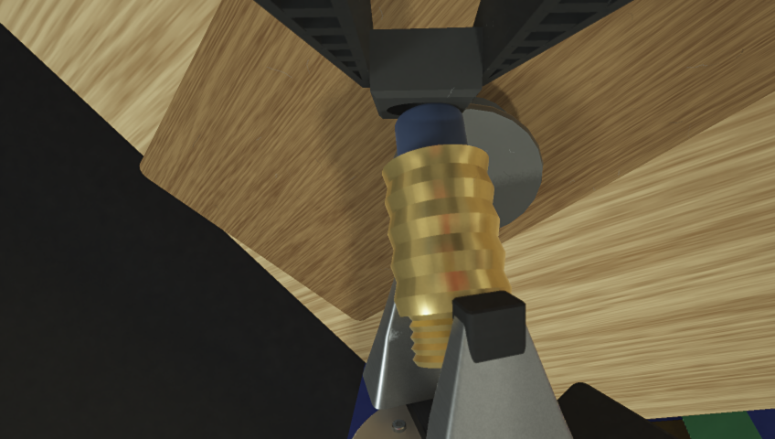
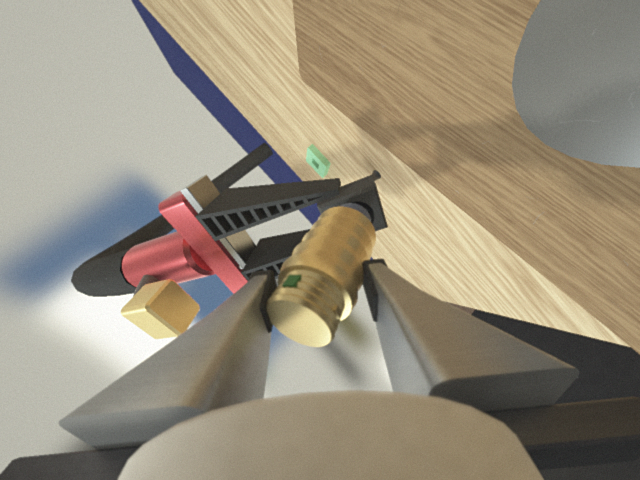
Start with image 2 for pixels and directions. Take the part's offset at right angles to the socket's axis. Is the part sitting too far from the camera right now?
No
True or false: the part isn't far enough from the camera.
True
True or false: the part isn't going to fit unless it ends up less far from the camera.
False
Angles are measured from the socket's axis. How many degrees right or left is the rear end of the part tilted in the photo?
21° left.
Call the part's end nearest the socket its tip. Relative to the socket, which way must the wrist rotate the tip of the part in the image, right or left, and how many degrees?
Left, 21 degrees
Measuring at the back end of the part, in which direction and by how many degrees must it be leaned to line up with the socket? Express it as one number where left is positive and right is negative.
-21°
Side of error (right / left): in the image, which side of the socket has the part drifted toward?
Left
